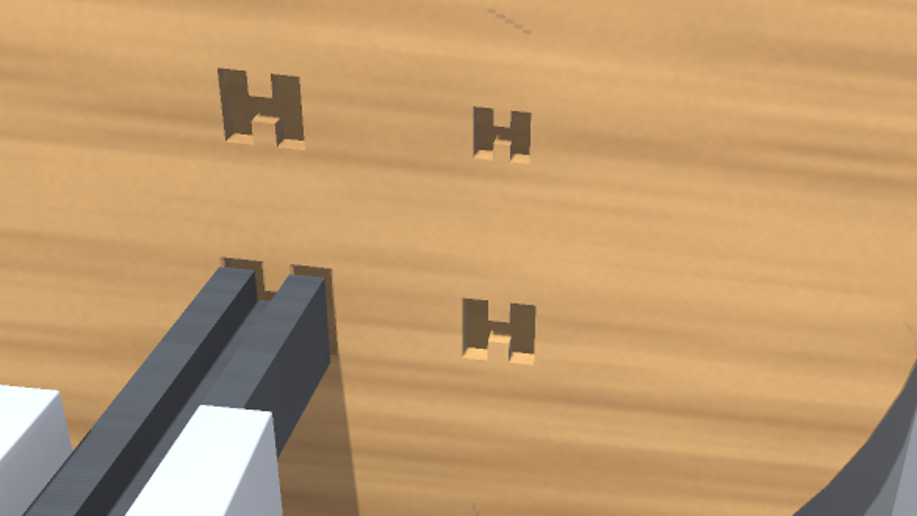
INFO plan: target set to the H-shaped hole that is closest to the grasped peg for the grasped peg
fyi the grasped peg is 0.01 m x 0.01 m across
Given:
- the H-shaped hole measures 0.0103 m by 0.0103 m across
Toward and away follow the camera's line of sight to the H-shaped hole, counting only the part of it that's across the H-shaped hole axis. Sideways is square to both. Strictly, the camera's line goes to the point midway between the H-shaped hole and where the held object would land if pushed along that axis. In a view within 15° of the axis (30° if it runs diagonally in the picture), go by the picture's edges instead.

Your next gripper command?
It's lined up and straight, so guide it straight in.

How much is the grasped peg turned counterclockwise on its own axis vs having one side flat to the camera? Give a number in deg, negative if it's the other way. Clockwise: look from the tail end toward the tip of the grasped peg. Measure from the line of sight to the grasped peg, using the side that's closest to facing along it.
30
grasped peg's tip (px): (276, 315)
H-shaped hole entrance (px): (280, 309)
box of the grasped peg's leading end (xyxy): [220, 267, 330, 361]
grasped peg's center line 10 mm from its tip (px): (235, 376)
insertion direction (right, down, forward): [0.02, -0.48, 0.87]
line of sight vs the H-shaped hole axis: 39°
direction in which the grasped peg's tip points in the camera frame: [0.02, -0.48, 0.87]
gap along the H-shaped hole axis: 1.2 mm
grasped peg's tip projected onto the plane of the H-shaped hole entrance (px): (280, 309)
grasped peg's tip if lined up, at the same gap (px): (276, 316)
